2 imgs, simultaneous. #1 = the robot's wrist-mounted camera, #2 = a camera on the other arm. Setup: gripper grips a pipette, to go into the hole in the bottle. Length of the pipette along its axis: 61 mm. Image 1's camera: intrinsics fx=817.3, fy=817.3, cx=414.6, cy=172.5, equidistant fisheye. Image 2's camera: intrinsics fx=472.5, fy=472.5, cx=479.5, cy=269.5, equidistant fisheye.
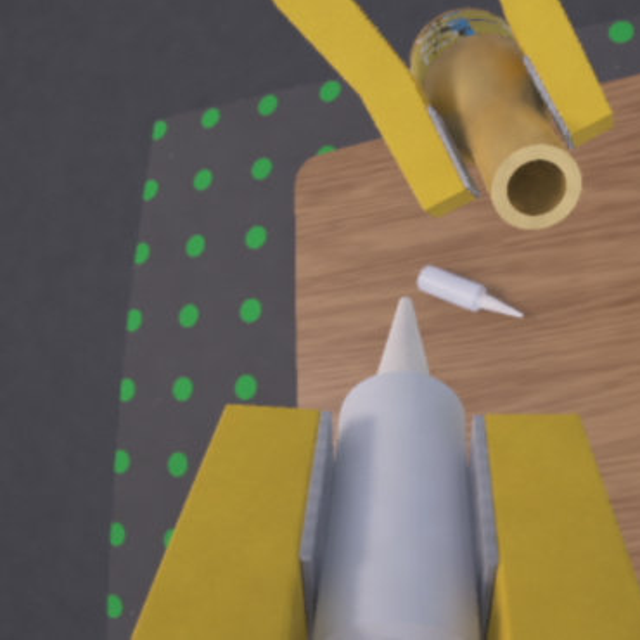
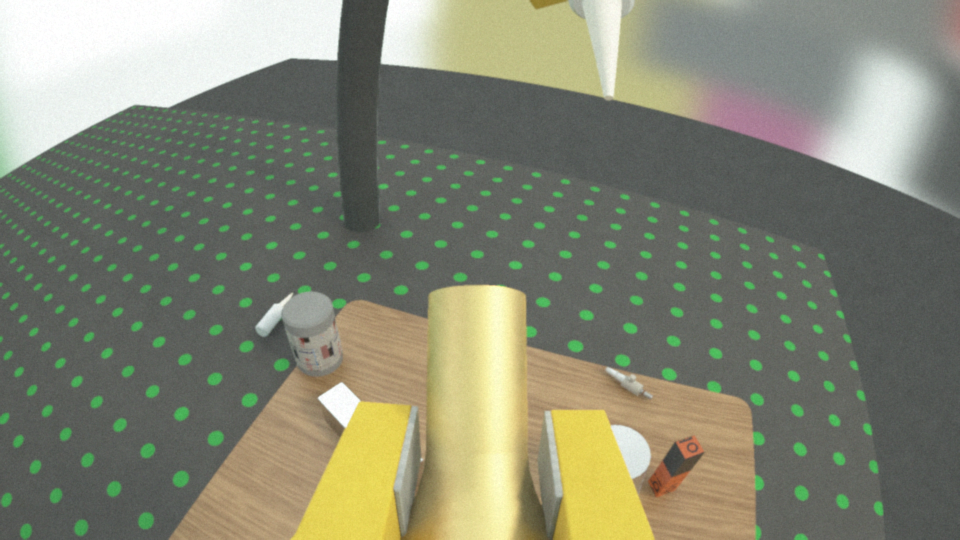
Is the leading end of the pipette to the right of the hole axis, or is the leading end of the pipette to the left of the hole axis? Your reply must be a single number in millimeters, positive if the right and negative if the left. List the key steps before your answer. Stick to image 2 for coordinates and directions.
Leading end at (608,97), hole at (477,297)
Gap along the axis ≈ 34.4 mm
Pushed straight in, it lands at (631,279)
Its miss has a component of 155.8 px to the right
Scale that way ≈ 6.1 px/mm
Offset = 155.8 / 6.1 = 25.5 mm
Answer: 25.5
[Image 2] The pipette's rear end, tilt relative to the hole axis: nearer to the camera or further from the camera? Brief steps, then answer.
Leading end at (608,97)
20 mm back along its center line: (603,20)
If it were straight, that would be at (594,22)
The difference has a component of 2.7 px nearer to the camera
At about 3.36 px/mm, that's 2.7 / 3.36 = 0.8 mm
Its rear end leans asin(0.8 / 20) = 2° that way, so its leading end points further from the camera
Answer: Nearer
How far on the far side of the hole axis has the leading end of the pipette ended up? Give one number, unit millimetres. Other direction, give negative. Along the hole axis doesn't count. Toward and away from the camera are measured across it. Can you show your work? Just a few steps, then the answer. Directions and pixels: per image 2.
Image 2: leading end at (608,97), hole at (477,297)
Image 1: leading end at (405,302), hole at (536,188)
Let g be the gap along the axis, d the offset away from image 2's camera, and s the offset to the right in image 2
s ≈ 25.5 mm
In image 2 it looks 36.2 mm out along the axis: 0.97 g - 0.22 d + 0.04 s = 36.2
In image 1 it looks 5.1 mm out along the axis: 0.46 g + 0.87 d - 0.15 s = 5.1
Solving: g = 34.5 mm, d = -8.0 mm
Answer: -8.0
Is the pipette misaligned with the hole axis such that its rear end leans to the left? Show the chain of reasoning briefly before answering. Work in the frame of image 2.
Leading end at (608,97)
20 mm back along its center line: (603,20)
If it were straight, that would be at (594,22)
The difference has a component of 8.3 px to the right
At about 4.78 px/mm, that's 8.3 / 4.78 = 1.7 mm
Its rear end leans asin(1.7 / 20) = 5° that way, so its leading end points to the left
Answer: No
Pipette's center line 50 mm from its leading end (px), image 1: (398,583)
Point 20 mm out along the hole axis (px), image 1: (564,238)
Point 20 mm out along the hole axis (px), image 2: (477,192)
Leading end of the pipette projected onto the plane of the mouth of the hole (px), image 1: (389,200)
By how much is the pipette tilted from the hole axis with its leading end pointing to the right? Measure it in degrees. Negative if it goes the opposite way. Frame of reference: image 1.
5
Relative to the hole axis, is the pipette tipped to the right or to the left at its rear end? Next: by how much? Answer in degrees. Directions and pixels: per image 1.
Left, 5°
